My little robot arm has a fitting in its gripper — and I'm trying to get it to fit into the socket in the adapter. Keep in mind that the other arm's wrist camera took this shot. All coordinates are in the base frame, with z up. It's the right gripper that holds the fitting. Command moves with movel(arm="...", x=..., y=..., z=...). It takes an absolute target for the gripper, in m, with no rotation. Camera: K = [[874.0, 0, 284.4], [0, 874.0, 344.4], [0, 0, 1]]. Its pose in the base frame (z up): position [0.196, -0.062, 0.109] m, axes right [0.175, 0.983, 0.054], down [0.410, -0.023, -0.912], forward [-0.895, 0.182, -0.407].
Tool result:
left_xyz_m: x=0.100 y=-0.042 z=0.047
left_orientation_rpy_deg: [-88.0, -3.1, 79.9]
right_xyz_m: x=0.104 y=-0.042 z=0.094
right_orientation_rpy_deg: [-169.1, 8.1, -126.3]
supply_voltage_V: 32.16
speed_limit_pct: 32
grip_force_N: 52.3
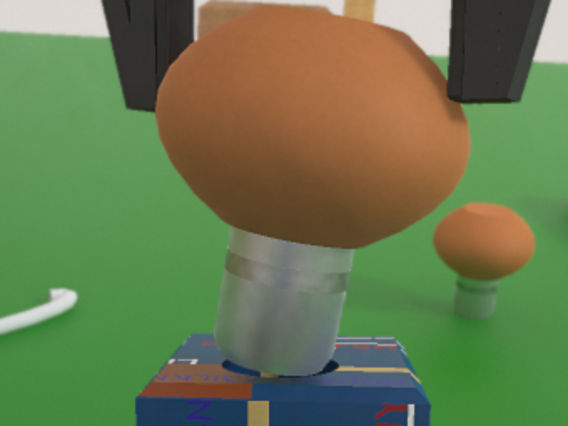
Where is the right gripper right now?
x=0.104 y=-0.042 z=0.094
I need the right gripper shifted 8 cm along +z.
movel(arm="right", x=0.104, y=-0.042, z=0.174)
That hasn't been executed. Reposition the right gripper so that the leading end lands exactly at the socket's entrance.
movel(arm="right", x=0.099, y=-0.040, z=0.091)
